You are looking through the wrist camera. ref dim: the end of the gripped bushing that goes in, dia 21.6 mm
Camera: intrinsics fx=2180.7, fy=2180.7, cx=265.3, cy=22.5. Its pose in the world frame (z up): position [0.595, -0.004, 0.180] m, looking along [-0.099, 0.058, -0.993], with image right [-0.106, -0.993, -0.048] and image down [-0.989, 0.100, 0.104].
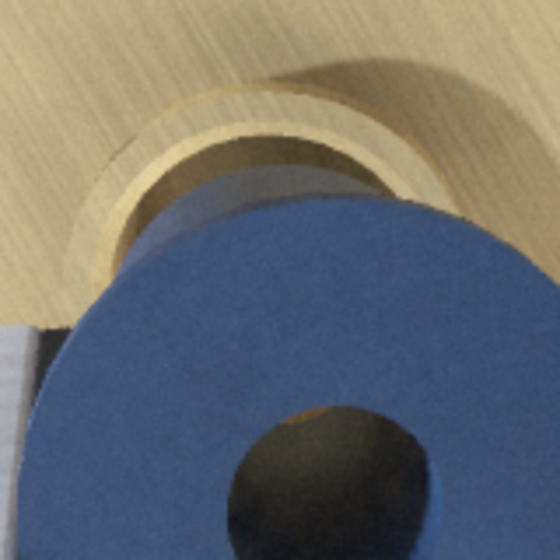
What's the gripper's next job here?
Tilt the gripped bushing's back end 6.8° left, pivoting on its leading end. Shift the gripped bushing 1.7 mm left and 2.0 mm down in the image. Then guide it straight in.
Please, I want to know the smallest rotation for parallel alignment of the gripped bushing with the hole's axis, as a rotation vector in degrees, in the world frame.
[-7, 1, 0]
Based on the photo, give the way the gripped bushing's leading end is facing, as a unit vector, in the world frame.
[0.02, 0.12, -0.99]
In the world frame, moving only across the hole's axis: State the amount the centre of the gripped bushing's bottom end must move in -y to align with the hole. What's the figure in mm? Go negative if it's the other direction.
-1.9
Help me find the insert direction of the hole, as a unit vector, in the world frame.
[0.00, 0.00, -1.00]
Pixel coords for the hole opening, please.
(269,298)
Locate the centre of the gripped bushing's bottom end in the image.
(282,342)
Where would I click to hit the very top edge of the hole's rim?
(269,137)
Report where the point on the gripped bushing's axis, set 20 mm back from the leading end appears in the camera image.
(313,442)
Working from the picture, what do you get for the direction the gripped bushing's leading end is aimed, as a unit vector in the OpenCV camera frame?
[-0.07, -0.11, 0.99]
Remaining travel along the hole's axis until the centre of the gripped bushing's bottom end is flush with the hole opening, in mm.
Hard to tell when looking along the axis: about 14 to 30 mm. A side view would settle it.
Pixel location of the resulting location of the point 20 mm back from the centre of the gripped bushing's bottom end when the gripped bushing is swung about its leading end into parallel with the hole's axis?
(266,441)
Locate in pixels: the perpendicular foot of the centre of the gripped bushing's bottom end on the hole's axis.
(253,375)
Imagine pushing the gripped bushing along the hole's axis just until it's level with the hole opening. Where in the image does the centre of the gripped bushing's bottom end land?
(294,269)
